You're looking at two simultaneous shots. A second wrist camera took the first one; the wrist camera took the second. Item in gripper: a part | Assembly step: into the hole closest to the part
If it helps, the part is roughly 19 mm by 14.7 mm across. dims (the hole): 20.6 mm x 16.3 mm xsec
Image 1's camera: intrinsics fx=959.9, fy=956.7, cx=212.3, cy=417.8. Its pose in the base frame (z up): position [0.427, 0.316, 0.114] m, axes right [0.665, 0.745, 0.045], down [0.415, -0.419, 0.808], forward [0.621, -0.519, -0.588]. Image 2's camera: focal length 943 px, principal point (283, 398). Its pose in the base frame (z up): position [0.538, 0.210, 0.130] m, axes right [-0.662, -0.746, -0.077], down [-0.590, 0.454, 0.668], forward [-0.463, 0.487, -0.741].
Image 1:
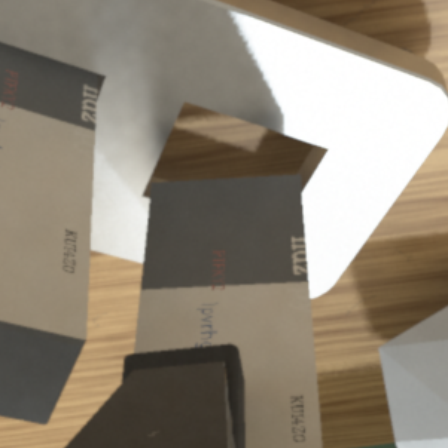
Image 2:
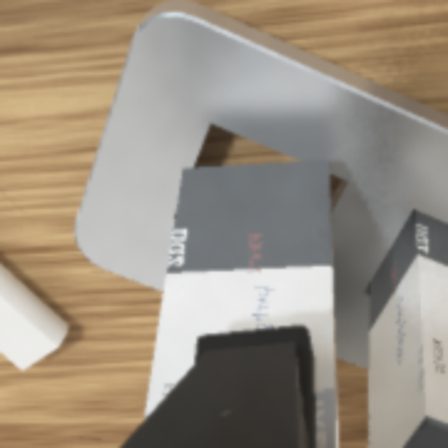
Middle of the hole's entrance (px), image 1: (233, 172)
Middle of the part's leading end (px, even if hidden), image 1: (229, 223)
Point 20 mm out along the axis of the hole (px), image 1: (243, 280)
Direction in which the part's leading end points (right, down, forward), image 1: [0.02, -0.74, 0.67]
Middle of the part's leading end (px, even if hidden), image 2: (260, 208)
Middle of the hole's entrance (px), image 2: (258, 200)
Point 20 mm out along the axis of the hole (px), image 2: (243, 280)
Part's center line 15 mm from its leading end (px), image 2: (256, 281)
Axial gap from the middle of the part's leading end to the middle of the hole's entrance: 6.8 mm
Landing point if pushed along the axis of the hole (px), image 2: (265, 183)
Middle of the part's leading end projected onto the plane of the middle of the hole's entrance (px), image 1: (226, 189)

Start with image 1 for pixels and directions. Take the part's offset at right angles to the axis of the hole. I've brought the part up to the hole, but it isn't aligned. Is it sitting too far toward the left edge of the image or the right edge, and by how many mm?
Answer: The left edge, 1.2 mm

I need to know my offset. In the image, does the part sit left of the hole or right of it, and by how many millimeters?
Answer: Left of it, 1.2 mm

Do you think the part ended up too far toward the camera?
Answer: No

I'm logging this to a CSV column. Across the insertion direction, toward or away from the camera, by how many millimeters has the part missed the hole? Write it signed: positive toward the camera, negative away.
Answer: -2.7

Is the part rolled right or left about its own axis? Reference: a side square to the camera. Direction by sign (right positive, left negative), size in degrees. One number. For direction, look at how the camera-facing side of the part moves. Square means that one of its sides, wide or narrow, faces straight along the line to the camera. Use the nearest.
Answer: -4

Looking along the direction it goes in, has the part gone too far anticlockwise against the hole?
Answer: Yes

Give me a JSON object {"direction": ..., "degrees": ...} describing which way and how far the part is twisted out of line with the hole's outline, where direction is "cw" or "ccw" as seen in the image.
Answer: {"direction": "ccw", "degrees": 27}

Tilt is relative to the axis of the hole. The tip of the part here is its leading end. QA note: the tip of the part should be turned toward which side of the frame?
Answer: Left

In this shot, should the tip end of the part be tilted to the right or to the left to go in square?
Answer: It should be tilted to the left.

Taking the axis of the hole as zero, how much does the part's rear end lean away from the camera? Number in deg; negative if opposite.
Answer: -6

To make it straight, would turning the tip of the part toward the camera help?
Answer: Yes
